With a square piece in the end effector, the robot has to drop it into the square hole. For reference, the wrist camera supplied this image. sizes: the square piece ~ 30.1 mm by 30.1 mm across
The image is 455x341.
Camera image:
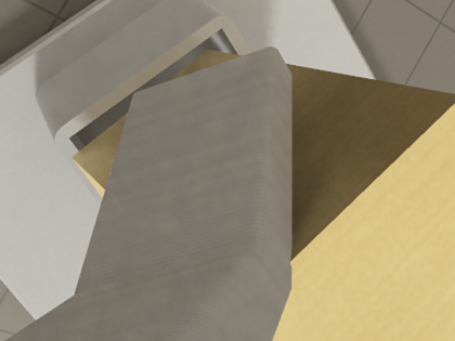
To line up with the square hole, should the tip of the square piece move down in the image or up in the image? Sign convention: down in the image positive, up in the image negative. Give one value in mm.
-1

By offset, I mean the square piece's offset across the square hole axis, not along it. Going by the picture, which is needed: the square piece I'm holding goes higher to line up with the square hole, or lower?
higher

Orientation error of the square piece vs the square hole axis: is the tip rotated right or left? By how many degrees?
left, 1°

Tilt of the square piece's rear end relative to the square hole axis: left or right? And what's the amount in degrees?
right, 1°

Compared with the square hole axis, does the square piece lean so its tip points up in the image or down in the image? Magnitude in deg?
down, 12°

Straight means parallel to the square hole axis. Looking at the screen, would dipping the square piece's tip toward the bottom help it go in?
No
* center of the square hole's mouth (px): (193, 148)
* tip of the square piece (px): (189, 166)
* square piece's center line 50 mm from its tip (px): (312, 241)
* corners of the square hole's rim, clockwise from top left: (68, 138), (221, 28), (302, 157), (165, 266)
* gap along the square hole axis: 4 mm
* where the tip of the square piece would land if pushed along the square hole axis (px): (182, 157)
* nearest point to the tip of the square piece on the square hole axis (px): (200, 157)
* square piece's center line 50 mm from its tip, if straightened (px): (310, 320)
